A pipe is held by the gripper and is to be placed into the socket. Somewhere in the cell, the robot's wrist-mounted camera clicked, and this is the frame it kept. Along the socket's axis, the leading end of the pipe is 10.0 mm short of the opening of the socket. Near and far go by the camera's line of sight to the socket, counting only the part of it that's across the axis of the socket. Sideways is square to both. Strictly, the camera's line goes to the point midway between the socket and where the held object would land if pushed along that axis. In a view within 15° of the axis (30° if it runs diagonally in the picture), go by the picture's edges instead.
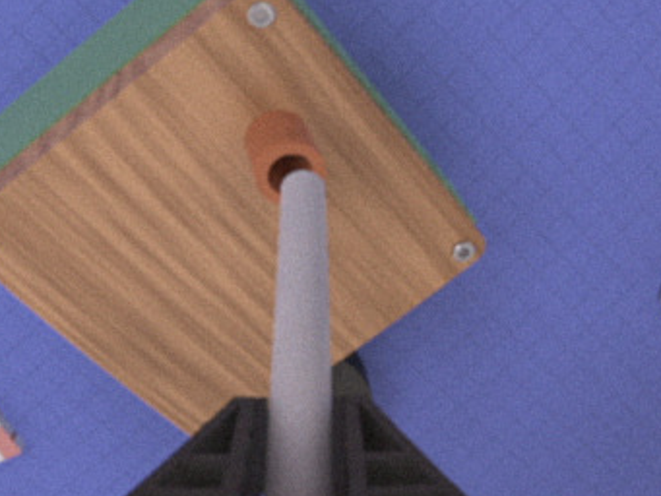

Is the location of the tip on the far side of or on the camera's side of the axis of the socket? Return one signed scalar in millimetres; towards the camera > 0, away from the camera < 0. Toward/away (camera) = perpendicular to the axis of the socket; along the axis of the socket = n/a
2.1
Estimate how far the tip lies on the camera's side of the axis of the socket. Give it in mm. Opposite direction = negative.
2.1
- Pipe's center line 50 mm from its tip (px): (300, 384)
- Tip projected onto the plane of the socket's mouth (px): (292, 163)
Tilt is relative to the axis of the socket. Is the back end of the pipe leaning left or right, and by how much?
Left, 11.1°
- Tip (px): (302, 189)
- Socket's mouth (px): (290, 174)
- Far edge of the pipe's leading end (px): (309, 207)
